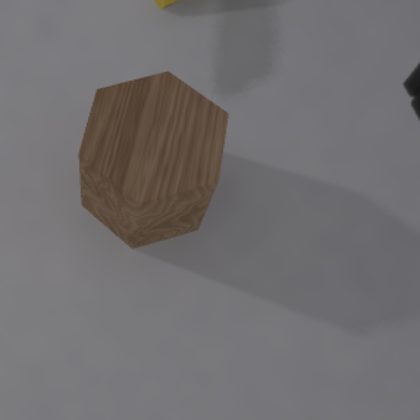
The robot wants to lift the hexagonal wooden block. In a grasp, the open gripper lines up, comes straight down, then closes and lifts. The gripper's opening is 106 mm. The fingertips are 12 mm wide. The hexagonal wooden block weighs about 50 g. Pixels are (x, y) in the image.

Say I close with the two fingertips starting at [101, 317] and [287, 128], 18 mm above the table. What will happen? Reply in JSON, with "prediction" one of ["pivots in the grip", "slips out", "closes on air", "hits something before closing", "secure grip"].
{"prediction": "slips out"}
